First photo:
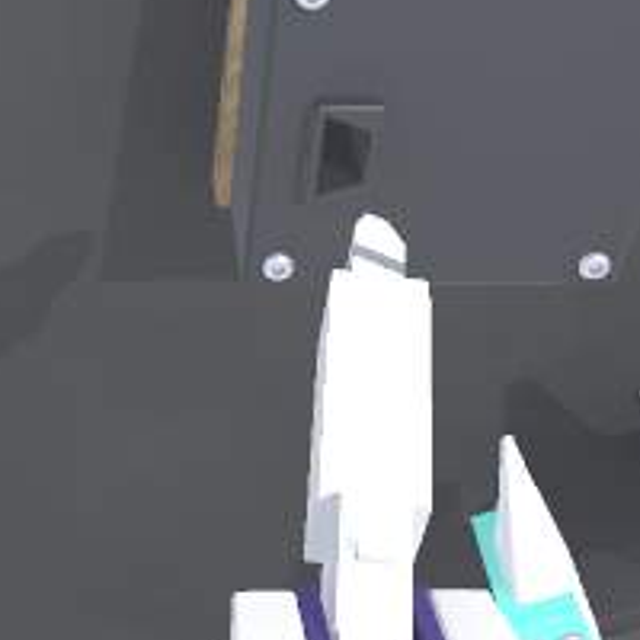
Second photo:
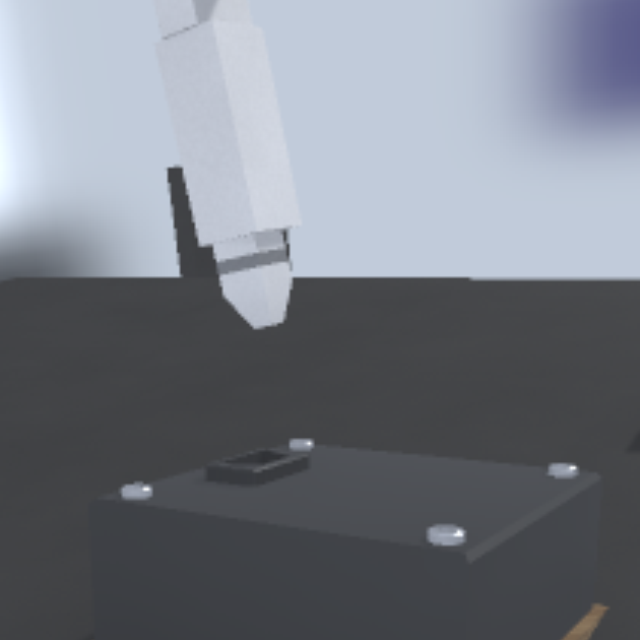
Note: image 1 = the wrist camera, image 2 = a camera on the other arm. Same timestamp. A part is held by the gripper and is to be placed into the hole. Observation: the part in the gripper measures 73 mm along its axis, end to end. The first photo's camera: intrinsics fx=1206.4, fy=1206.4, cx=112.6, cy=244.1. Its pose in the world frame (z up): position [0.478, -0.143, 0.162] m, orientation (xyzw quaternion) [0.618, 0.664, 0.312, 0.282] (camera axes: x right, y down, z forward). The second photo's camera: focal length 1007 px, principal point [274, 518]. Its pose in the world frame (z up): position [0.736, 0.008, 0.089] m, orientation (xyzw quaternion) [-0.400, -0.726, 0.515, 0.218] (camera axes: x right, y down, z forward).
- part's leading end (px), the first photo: [374, 230]
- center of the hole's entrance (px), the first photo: [343, 157]
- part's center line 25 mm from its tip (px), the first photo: [370, 374]
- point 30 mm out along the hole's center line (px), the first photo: [379, 291]
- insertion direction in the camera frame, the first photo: [-0.01, -0.65, 0.76]
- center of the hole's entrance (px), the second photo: [258, 458]
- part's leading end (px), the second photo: [270, 324]
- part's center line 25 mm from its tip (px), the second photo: [239, 176]
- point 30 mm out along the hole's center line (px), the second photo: [256, 281]
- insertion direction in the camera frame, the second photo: [0.01, 0.97, 0.24]
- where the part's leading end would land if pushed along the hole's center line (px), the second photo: [271, 454]
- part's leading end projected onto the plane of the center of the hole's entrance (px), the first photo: [347, 133]

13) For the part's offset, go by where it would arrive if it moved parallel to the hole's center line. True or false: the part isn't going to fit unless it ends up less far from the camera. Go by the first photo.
False

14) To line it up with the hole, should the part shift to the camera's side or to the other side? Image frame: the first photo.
the other side

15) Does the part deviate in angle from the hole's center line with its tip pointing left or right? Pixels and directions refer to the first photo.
right

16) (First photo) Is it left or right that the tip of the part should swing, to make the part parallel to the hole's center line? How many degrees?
12° left

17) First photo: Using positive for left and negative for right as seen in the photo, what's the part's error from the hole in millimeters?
-1.4 mm

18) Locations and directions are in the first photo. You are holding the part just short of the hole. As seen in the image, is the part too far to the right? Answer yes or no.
Yes
